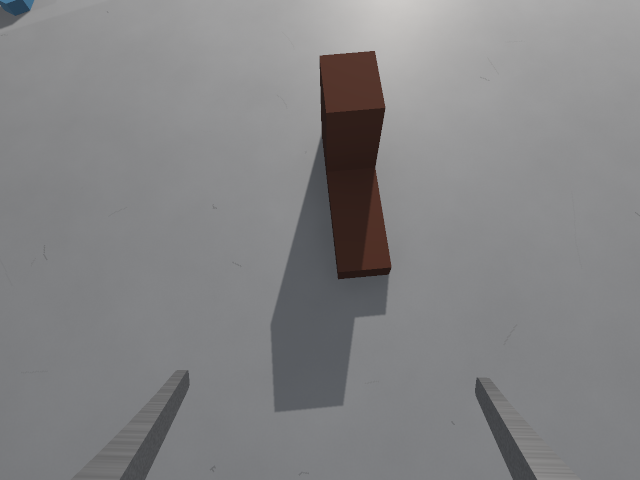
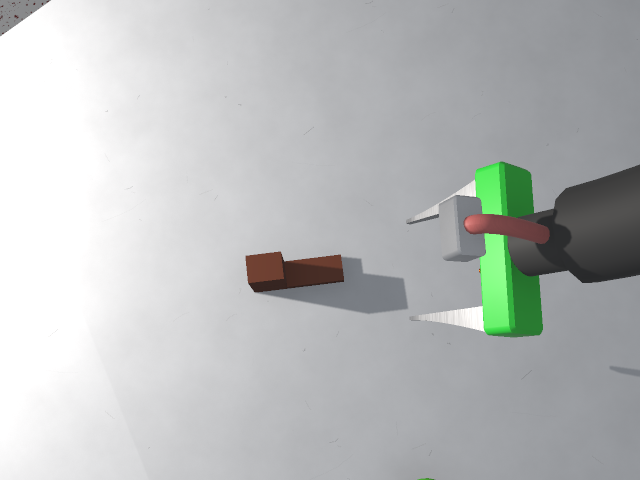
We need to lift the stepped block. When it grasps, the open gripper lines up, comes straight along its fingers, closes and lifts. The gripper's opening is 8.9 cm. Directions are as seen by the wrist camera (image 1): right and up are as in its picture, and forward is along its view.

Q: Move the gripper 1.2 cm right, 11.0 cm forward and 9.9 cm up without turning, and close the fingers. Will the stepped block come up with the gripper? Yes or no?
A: Yes
